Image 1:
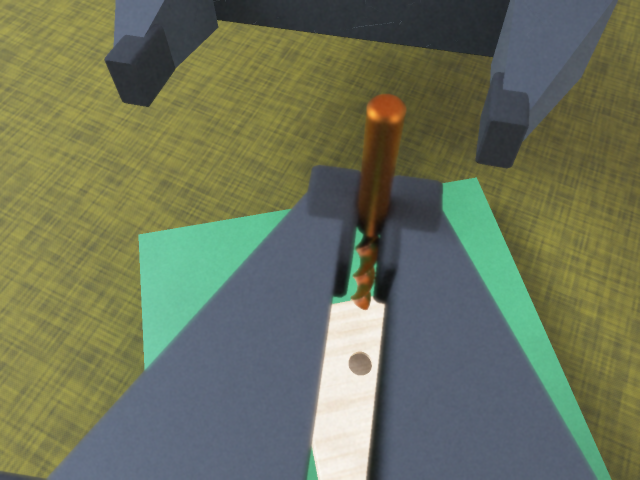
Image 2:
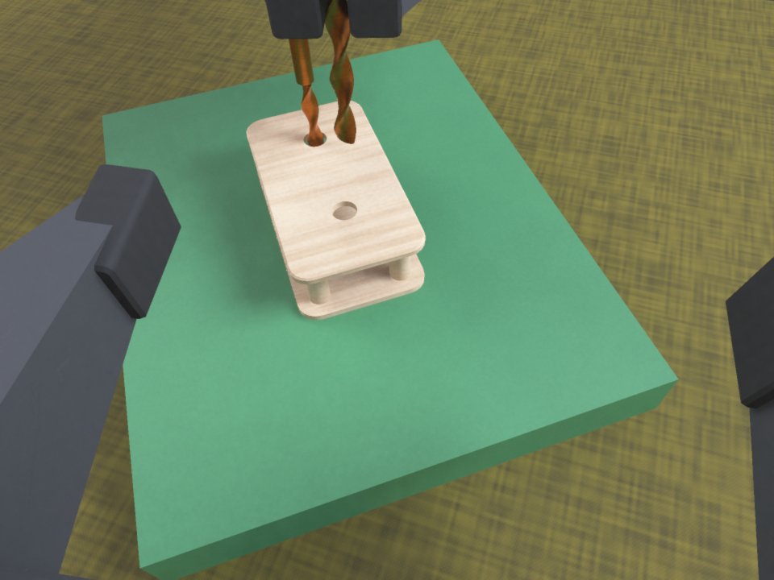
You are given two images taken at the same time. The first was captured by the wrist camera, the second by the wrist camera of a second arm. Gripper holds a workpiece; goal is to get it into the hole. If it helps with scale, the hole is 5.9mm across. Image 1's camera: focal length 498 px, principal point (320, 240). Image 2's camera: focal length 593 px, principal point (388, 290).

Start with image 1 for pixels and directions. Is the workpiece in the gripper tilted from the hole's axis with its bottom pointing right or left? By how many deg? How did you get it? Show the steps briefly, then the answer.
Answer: Bottom at (360, 302)
50 mm back along its center line: (382, 137)
If it were straight, that would be at (399, 140)
The difference has a component of 17.2 px left
At about 8.7 px/mm, that's 17.2 / 8.7 = 2.0 mm
Its rear end leans asin(2.0 / 50) = 2° that way, so its bottom points right
=> right, 2°
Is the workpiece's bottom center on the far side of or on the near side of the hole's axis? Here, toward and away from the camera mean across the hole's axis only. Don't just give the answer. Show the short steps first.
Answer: Image 1: bottom at (360, 302), hole at (360, 363)
Image 2: bottom at (345, 138), hole at (344, 210)
Let g be the gap along the axis, d the offset away from image 1's camera, and s the offset to the right in image 1
s ≈ -3.8 mm
In image 1 it looks 11.2 mm out along the axis: 0.28 g + 0.96 d + 0.05 s = 11.2
In image 2 it looks 13.1 mm out along the axis: 0.69 g - 0.68 d + 0.24 s = 13.1
Solving: g = 24.9 mm, d = 4.6 mm
=> far side
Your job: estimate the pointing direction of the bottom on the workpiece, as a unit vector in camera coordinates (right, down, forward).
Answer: [0.02, 0.49, 0.87]
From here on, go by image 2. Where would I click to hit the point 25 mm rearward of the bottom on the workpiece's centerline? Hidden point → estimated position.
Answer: (336, 9)
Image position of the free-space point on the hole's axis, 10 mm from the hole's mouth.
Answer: (340, 178)
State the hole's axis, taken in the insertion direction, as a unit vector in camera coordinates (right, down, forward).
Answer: [0.03, 0.58, 0.81]
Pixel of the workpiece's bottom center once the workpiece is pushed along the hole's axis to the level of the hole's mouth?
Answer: (356, 228)
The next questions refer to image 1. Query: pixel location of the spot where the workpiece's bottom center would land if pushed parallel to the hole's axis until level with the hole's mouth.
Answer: (350, 340)
